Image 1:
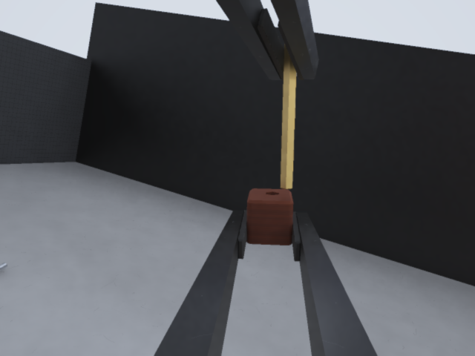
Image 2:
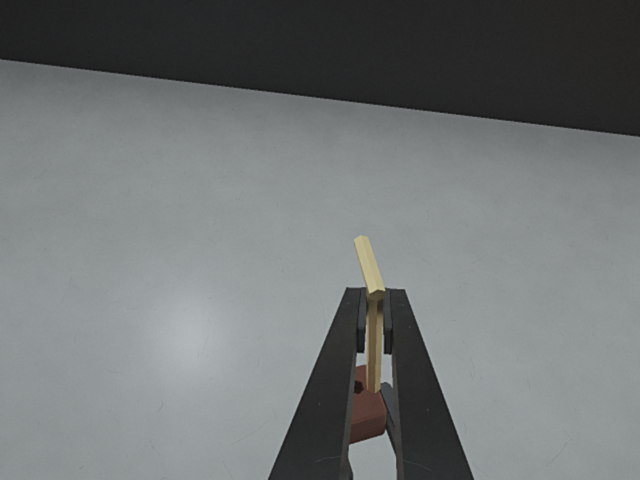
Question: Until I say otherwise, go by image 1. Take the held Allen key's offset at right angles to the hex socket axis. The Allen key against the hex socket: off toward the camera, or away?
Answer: toward the camera
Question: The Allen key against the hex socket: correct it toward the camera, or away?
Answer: away
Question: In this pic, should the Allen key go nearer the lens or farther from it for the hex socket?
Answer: Farther
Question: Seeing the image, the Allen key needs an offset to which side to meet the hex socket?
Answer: The left
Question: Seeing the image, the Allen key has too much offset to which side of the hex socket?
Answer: The right
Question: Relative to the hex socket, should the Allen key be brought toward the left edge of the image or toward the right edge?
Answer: It should be brought toward the left edge.
